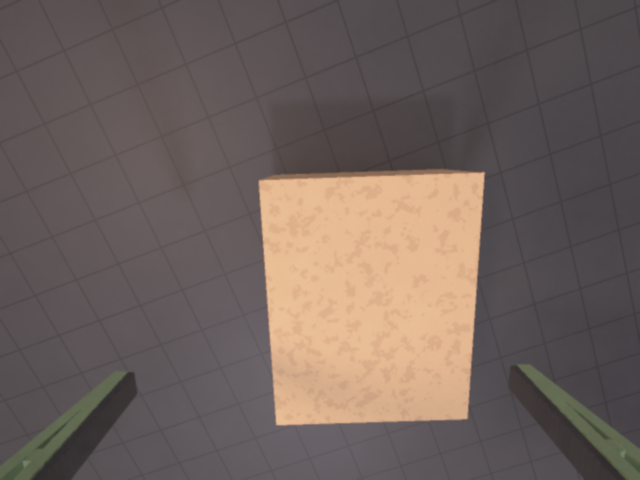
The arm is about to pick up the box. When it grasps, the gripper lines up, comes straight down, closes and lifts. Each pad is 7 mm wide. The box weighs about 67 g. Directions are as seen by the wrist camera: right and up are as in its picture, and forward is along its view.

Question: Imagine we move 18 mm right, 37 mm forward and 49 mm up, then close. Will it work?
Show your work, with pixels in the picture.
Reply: Open fingertips: [235, 213] and [504, 208]
Their height above the table: 24 mm
Way in: clear.
The fingers overlap it by 17 mm from their tips.
Width at the pads: 71 mm
Once gripped, the pads press on it head-on.
Weight: about 67 g
Center of mass: [364, 288], 32 mm horizontally from the middle of where it's gripped
The pads can hold that.
Answer: Yes

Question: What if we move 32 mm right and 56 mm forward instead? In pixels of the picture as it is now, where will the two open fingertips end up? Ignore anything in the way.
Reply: [279, 329] and [514, 325]
